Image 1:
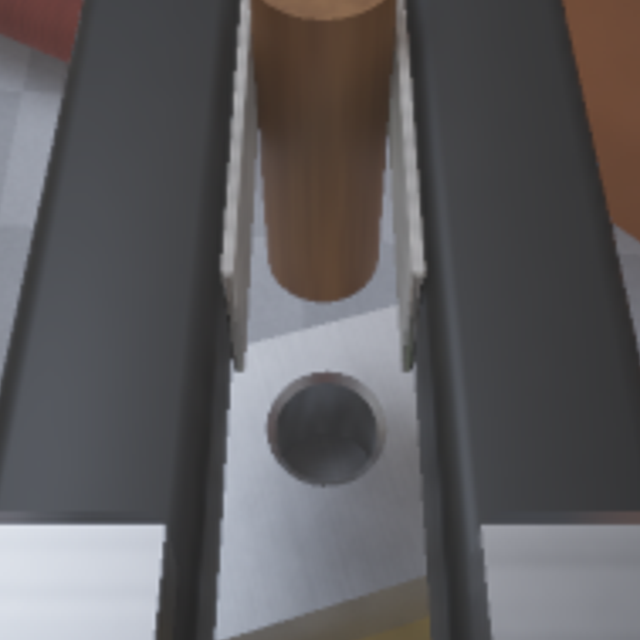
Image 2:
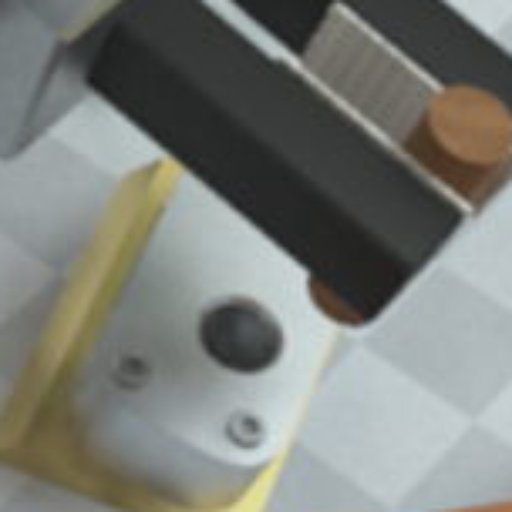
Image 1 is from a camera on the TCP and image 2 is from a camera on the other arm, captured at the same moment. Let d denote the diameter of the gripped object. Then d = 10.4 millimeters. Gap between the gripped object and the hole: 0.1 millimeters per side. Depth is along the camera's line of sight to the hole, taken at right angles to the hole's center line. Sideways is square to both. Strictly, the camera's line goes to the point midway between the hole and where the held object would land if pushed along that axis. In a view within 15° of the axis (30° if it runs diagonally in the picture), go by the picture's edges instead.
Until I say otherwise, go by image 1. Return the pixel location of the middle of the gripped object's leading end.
(323, 253)
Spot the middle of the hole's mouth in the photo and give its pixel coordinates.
(326, 427)
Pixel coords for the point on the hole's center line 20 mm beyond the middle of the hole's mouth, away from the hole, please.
(327, 328)
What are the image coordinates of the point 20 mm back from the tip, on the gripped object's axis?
(323, 113)
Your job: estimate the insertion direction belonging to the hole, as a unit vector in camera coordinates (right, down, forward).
[0.00, 0.66, 0.75]
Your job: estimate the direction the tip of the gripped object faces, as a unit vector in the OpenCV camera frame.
[0.00, 0.66, 0.75]
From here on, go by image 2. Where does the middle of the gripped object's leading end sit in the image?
(346, 291)
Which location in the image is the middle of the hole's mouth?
(240, 334)
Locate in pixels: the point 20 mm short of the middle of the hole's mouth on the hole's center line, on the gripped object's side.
(296, 253)
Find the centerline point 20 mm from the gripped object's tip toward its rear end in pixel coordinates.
(414, 202)
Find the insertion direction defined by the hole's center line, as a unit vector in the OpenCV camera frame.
[-0.20, 0.42, 0.89]
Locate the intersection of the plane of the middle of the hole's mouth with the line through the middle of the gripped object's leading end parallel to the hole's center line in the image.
(286, 370)
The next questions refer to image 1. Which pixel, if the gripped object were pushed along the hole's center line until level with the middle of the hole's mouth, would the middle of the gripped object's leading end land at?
(323, 357)
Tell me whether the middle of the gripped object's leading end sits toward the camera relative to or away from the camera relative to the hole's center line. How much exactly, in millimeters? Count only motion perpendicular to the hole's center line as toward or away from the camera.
7.7 mm away
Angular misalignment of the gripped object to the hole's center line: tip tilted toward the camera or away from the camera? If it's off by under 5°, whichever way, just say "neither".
neither
